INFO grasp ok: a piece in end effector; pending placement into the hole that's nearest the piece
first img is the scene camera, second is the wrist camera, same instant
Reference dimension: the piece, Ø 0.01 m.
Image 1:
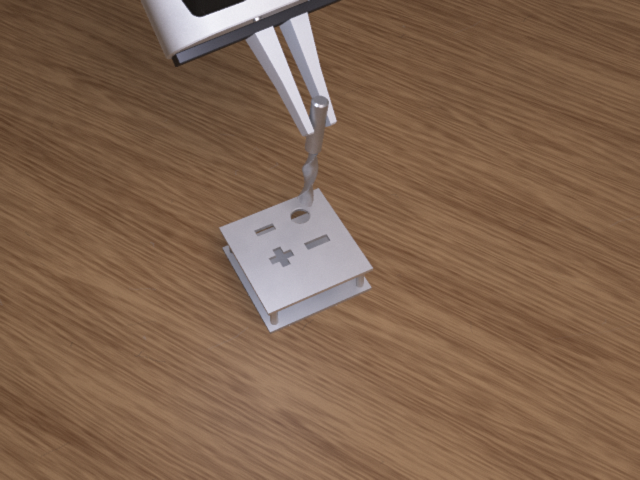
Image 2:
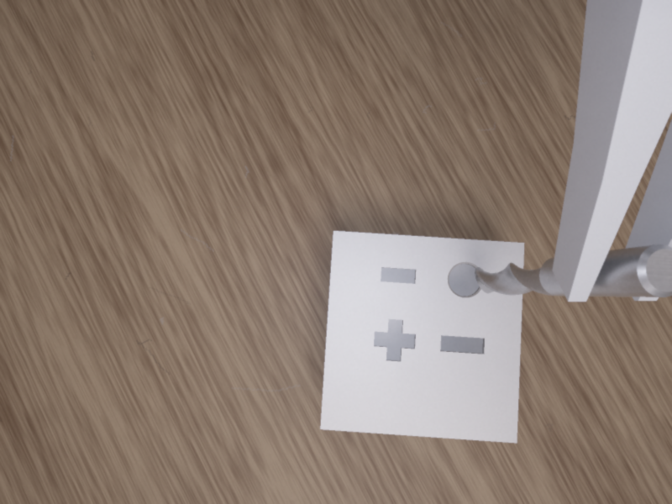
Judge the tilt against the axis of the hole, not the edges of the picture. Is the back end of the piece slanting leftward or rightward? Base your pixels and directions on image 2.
It slants rightward.
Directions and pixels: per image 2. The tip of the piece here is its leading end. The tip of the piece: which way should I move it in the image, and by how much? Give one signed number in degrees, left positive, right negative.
-8°
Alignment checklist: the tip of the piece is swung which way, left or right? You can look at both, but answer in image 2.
left
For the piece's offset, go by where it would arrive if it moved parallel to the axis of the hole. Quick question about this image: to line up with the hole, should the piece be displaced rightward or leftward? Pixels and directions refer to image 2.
It should be displaced leftward.
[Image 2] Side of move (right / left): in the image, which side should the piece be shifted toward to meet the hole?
Left
